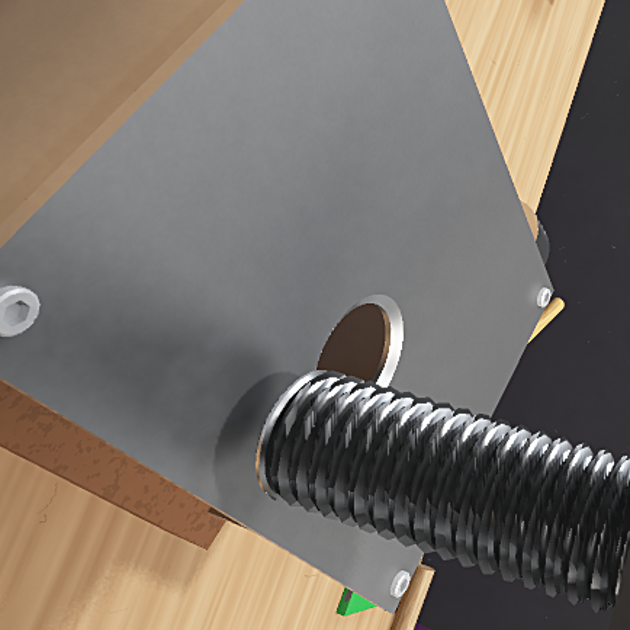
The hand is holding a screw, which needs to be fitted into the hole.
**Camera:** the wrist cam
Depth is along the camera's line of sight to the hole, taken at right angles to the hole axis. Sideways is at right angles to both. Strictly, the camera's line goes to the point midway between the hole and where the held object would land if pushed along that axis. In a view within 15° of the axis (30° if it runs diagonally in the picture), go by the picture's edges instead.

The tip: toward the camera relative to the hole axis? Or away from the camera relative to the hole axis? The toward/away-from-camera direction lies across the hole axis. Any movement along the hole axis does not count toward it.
Toward

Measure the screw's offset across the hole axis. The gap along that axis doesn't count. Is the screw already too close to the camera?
Yes

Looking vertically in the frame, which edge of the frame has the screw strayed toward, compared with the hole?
The bottom edge

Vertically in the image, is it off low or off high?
Low

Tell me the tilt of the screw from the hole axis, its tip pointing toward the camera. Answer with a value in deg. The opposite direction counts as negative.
1

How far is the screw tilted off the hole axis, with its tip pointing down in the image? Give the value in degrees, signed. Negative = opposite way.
3

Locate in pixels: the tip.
(300, 431)

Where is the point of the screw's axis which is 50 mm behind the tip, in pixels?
(605, 528)

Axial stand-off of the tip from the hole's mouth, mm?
7 mm

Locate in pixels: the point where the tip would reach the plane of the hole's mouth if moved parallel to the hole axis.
(261, 417)

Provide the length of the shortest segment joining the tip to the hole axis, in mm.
23 mm

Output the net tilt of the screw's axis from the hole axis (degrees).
3 degrees
